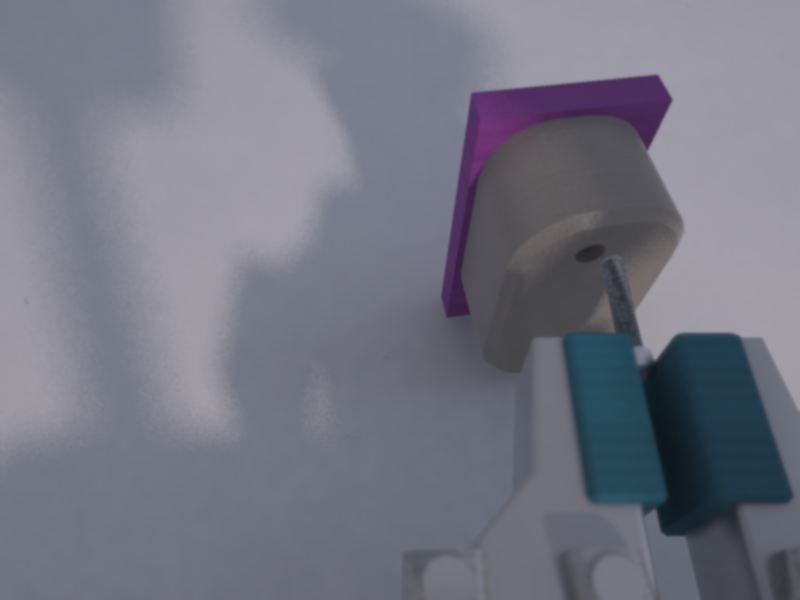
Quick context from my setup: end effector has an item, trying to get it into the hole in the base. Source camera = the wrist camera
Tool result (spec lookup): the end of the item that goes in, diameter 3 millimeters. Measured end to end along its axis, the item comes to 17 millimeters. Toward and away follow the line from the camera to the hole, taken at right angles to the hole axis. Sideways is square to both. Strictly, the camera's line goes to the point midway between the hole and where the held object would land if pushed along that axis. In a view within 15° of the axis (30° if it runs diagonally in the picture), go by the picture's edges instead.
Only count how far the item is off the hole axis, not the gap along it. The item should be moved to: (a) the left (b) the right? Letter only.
a

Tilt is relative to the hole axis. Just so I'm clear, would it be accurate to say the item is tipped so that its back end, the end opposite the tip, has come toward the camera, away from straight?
Yes

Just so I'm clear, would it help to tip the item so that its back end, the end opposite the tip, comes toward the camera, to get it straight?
No

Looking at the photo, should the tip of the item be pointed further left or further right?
It should be pointed further left.

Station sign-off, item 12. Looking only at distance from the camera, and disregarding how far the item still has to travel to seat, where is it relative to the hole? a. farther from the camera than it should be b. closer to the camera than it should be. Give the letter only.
b
